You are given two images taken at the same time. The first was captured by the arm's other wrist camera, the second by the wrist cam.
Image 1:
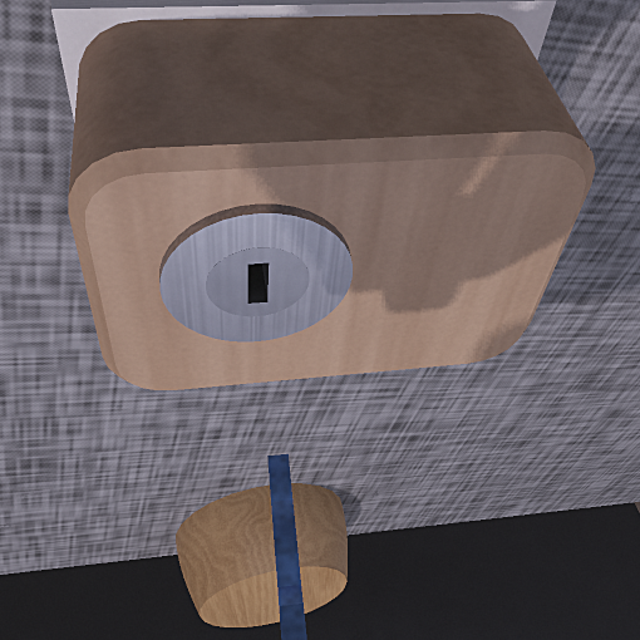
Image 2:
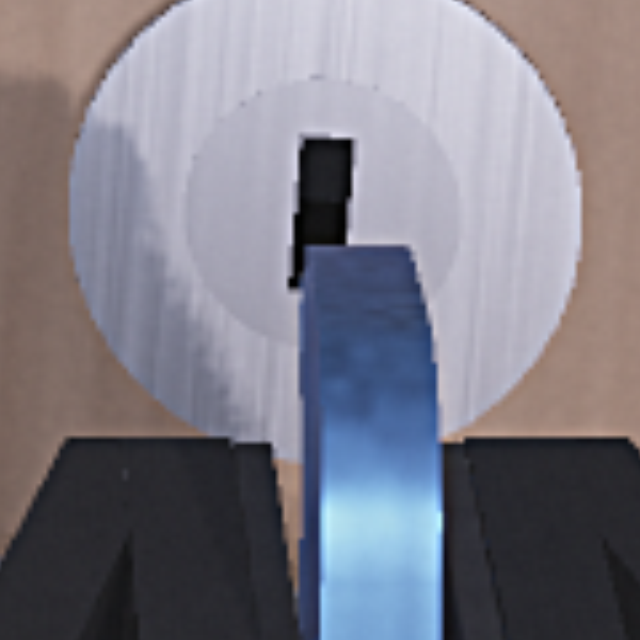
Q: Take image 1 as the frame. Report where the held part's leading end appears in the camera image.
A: (278, 459)
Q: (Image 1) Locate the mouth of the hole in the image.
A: (258, 283)
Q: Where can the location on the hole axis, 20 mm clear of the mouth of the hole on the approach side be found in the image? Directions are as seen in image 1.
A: (277, 421)
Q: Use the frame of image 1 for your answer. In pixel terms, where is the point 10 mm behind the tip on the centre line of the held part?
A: (286, 553)
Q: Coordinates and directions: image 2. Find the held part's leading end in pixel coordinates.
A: (325, 342)
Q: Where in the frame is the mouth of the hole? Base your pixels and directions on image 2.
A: (321, 214)
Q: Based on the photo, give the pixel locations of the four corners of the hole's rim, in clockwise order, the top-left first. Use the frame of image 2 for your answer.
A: (301, 134), (355, 139), (342, 294), (288, 289)
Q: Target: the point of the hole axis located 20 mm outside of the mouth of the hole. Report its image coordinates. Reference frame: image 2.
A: (316, 306)
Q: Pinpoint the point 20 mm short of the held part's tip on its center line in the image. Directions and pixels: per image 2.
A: (344, 489)
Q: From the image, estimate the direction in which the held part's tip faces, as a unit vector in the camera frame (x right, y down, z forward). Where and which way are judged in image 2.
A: [0.11, -0.11, 0.99]
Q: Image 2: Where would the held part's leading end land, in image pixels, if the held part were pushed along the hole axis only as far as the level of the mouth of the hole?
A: (331, 222)
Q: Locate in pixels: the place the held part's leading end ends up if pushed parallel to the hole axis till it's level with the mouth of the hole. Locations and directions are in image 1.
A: (254, 281)
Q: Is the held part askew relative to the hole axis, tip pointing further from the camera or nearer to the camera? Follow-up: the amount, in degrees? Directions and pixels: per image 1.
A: Further, 1°
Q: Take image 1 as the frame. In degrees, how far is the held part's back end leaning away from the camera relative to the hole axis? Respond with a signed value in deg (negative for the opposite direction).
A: -1
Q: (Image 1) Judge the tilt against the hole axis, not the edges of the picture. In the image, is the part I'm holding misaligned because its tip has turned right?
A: Yes
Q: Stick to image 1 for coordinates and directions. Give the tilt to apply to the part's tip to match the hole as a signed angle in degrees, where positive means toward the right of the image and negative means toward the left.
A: -2°
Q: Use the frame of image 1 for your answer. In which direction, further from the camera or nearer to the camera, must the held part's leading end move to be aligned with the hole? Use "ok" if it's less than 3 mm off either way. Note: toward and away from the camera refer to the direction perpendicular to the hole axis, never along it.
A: ok
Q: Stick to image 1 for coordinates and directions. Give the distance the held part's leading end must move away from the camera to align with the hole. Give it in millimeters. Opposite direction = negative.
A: 0
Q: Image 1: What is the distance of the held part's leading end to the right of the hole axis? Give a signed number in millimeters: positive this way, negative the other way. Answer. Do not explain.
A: 0
